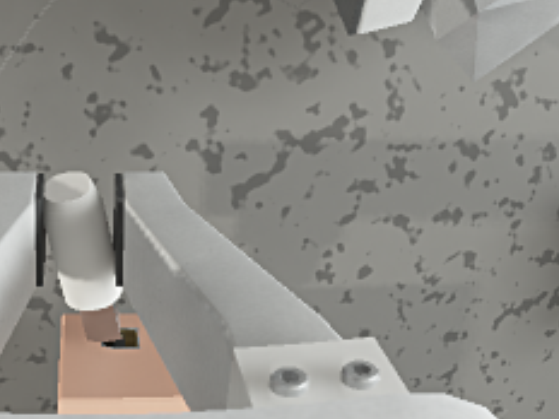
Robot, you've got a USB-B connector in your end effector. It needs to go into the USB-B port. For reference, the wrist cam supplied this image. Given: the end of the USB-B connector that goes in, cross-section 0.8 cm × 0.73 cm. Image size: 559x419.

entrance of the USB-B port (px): (119, 338)
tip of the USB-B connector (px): (103, 329)
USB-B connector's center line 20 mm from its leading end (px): (86, 261)
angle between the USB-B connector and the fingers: 78°
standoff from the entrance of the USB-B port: 0.20 cm
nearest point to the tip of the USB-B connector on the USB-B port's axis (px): (120, 330)

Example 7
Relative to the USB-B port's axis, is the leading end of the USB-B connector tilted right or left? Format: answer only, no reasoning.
right

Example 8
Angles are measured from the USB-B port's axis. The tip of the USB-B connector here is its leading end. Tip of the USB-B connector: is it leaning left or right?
Right.

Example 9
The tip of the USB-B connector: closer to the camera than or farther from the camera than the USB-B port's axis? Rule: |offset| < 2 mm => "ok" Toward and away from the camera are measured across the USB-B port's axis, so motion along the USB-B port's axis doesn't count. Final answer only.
ok

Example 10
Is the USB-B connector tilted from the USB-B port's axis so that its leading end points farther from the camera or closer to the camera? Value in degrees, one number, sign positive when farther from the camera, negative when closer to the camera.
13

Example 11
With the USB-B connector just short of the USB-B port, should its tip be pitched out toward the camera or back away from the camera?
Out toward the camera

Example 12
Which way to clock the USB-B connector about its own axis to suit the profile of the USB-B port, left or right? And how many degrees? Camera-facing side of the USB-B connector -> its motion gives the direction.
Can't tell exactly from this view: probably between 5° left and 24° right. A closer look or another angle would help.
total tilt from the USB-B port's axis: 17°
